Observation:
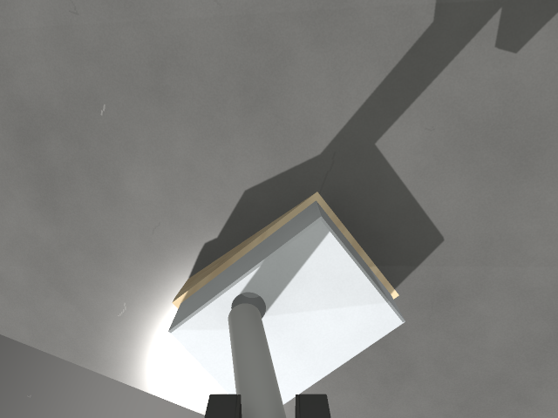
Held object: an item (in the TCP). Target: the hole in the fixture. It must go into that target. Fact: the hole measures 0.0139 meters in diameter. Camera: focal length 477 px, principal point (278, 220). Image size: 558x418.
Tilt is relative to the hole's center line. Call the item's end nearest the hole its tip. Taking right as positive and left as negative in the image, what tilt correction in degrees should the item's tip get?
9°
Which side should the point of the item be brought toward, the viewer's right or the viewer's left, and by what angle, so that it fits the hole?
The viewer's right, 9°
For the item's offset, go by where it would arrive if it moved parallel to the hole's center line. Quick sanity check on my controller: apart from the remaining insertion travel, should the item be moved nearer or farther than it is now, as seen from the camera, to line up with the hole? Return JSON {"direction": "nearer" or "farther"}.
{"direction": "nearer"}
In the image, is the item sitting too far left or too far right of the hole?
Left
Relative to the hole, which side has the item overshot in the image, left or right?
Left
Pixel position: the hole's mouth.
(248, 308)
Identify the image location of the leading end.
(244, 318)
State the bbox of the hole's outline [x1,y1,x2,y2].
[231, 292, 266, 323]
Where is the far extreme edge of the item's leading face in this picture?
(242, 332)
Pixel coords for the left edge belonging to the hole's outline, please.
(231, 305)
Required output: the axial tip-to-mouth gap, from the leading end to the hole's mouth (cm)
0.27
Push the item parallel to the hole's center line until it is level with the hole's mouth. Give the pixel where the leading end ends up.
(245, 315)
